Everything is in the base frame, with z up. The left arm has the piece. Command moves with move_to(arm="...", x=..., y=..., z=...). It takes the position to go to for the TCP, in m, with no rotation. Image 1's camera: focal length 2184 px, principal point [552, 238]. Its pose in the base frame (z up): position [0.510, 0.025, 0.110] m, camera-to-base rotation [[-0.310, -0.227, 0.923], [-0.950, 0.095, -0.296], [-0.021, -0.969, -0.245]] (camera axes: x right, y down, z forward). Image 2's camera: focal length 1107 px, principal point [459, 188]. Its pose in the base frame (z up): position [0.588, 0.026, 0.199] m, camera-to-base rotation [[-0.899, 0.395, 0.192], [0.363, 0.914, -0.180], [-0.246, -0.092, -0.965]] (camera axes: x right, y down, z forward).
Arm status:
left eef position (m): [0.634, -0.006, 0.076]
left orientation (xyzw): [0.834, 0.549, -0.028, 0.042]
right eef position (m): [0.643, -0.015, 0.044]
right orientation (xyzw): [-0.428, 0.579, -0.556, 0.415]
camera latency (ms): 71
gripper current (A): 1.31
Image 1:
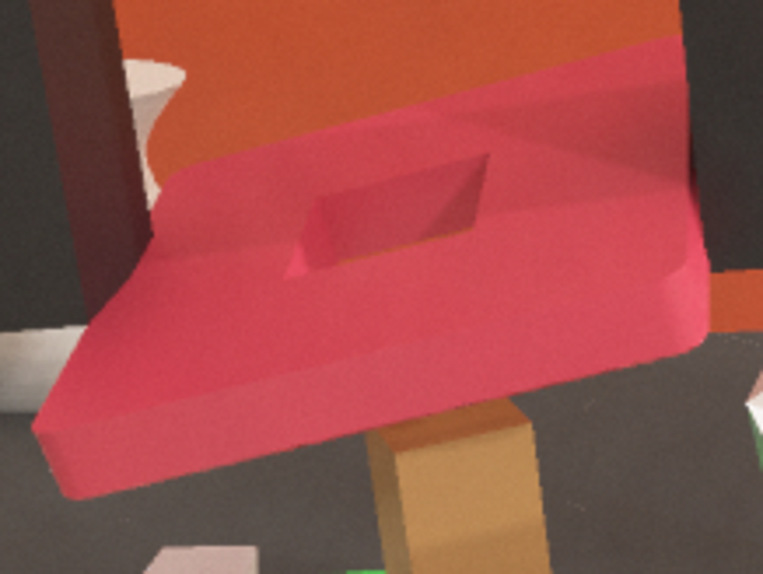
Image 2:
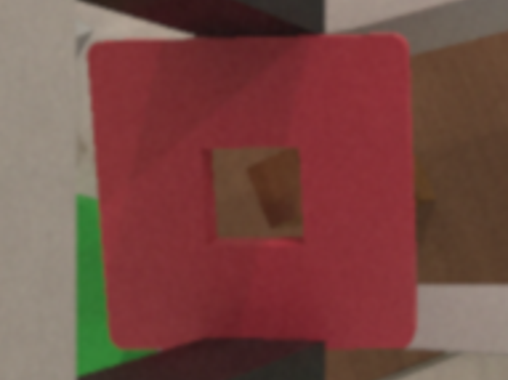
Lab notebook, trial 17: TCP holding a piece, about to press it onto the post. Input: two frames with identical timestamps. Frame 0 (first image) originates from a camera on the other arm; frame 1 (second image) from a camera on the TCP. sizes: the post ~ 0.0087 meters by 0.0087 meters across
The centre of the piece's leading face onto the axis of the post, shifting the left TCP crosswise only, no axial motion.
move_to(arm="left", x=0.634, y=-0.007, z=0.076)
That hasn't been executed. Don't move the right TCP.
move_to(arm="right", x=0.643, y=-0.015, z=0.044)
